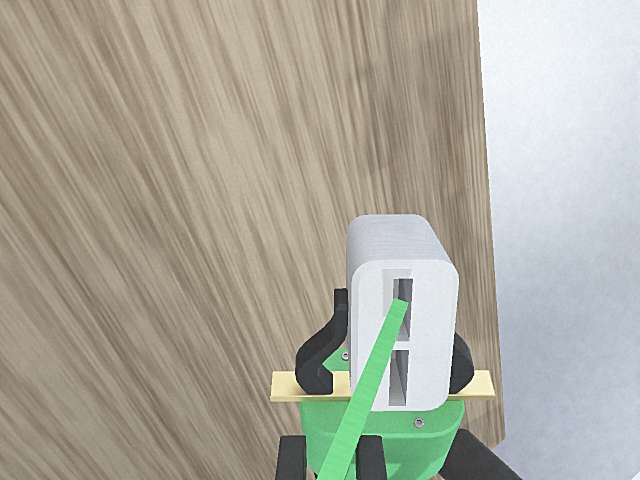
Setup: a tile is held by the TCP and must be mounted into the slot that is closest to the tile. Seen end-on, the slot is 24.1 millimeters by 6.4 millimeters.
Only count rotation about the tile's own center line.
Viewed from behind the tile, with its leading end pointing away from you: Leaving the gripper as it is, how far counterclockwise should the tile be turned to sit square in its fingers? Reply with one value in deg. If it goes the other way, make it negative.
14

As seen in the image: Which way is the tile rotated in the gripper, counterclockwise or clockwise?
clockwise

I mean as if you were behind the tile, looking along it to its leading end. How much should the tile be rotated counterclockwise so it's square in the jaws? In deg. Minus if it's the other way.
14
